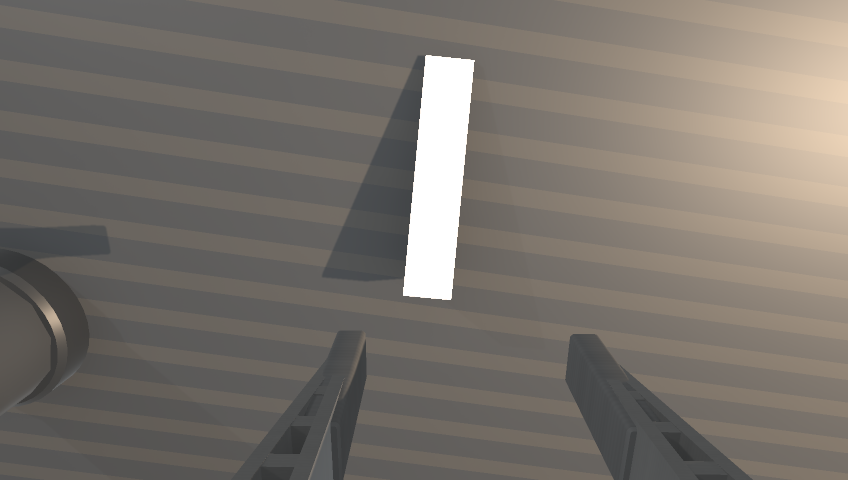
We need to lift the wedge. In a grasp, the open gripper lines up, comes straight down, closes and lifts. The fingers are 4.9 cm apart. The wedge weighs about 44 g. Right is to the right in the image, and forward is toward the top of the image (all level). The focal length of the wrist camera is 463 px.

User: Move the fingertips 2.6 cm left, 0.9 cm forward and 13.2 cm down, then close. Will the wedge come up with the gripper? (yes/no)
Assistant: no

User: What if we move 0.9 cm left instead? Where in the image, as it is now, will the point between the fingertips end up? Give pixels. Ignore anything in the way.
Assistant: [430, 356]

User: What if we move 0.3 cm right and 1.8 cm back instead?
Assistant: [477, 419]
